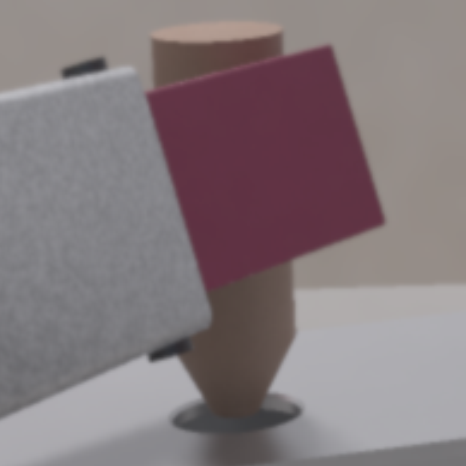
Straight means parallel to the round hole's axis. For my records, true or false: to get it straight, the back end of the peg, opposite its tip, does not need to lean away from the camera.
False
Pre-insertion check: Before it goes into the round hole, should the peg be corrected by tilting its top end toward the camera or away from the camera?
Its top end should be tilted 2° away from the camera.
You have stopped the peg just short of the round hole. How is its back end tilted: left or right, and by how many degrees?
Right, 2°
